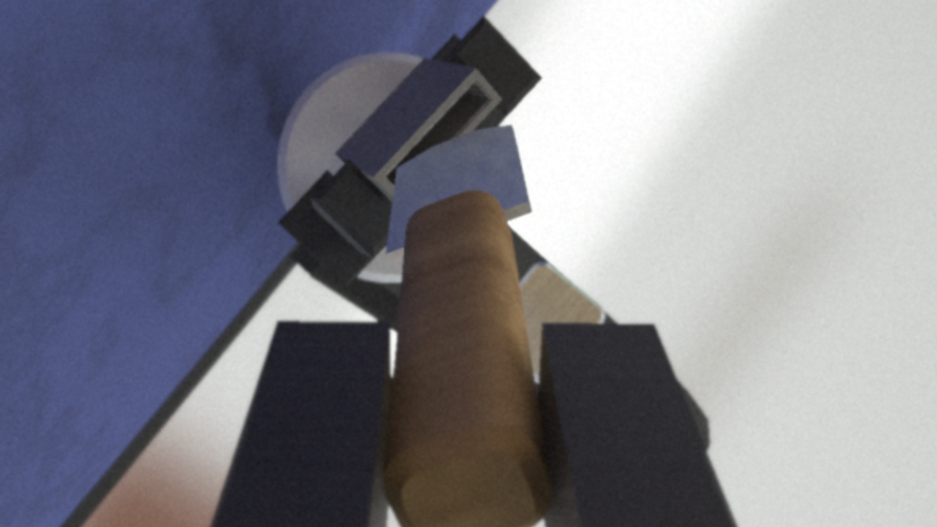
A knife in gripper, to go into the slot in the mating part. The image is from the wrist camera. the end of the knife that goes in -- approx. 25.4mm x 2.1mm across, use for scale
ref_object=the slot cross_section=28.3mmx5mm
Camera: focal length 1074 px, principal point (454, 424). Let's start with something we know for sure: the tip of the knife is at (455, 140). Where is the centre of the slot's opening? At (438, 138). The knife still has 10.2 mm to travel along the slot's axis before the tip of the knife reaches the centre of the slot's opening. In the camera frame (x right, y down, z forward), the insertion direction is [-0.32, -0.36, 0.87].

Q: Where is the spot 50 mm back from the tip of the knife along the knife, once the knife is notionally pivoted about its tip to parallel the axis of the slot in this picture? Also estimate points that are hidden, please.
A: (550, 178)
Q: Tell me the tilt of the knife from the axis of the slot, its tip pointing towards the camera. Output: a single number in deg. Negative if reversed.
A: -14
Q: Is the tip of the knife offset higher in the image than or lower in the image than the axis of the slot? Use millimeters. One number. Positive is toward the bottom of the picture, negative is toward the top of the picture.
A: -0.9
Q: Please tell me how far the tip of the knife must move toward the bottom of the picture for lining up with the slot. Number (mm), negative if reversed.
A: 0.9
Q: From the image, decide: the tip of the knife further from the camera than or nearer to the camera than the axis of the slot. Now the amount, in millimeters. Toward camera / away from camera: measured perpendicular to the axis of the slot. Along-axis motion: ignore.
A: Further, 0.2 mm
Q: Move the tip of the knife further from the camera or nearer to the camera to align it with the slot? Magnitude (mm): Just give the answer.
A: Nearer, 0.2 mm
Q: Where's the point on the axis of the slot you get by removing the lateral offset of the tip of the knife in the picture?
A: (453, 144)
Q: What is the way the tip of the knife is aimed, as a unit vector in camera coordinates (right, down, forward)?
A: [-0.01, -0.50, 0.87]
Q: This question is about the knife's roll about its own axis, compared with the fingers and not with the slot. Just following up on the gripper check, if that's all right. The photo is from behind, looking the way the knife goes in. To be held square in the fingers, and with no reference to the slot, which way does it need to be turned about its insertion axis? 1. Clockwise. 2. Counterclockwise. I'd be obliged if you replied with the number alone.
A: 1
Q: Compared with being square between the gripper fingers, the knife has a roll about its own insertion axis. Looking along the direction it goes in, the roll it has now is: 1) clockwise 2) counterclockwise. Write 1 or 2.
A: 2
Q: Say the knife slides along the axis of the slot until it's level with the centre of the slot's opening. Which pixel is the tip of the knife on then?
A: (440, 134)
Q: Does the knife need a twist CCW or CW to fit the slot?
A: It needs a 21° twist CCW.
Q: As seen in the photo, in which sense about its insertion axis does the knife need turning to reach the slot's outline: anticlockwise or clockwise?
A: anticlockwise
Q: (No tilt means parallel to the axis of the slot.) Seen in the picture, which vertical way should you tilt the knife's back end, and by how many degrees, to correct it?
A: Up, 14°
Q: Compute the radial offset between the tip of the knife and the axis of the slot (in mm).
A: 0.9 mm
